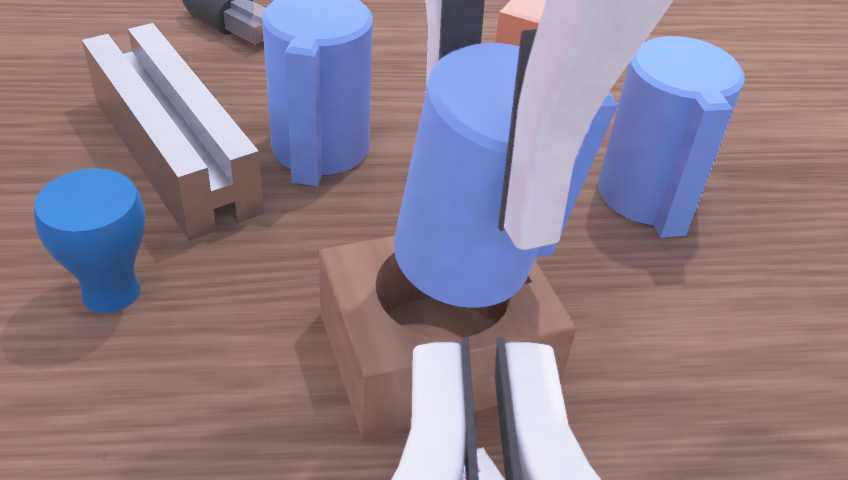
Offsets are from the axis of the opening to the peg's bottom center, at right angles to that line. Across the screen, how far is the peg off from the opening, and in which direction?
2.9 mm to the right
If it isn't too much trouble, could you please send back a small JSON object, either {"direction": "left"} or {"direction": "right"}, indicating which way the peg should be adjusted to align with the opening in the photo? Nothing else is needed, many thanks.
{"direction": "left"}
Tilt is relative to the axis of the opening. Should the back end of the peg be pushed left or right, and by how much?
Left, 7°
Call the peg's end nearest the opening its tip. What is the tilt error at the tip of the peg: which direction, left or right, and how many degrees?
Left, 7°
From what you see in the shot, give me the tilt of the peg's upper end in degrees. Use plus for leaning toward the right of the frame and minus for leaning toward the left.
7°
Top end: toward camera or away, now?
toward
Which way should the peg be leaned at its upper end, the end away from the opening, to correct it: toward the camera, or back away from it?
Back away from it
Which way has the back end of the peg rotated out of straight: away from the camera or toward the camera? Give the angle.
Toward the camera, 5°
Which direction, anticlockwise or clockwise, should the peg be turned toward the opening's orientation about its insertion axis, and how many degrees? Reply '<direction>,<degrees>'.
anticlockwise,3
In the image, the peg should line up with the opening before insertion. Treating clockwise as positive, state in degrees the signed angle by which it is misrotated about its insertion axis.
+3°
